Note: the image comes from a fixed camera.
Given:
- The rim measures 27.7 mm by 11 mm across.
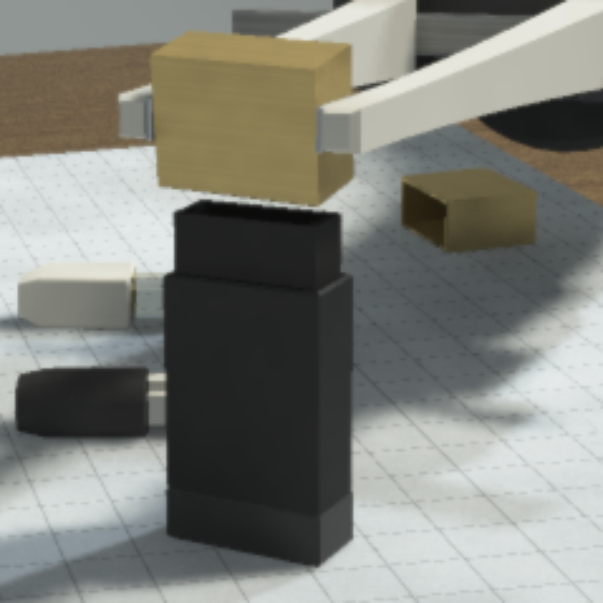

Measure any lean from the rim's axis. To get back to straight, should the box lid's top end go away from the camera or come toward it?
Away
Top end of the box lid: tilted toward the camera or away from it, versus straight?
Toward
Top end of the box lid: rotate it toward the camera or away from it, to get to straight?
Away
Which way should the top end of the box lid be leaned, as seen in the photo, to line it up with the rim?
Right
